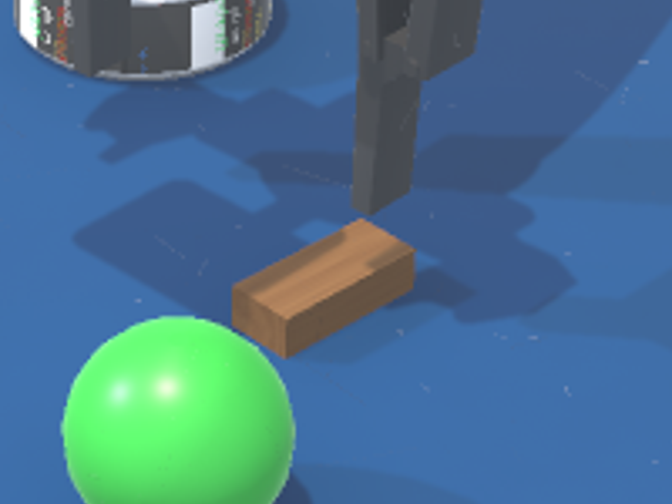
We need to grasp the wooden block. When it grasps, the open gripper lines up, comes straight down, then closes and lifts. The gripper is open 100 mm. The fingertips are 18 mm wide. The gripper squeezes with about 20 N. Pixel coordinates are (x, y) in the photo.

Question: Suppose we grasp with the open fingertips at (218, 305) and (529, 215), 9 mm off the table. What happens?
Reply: It's held firmly, and lifts cleanly.
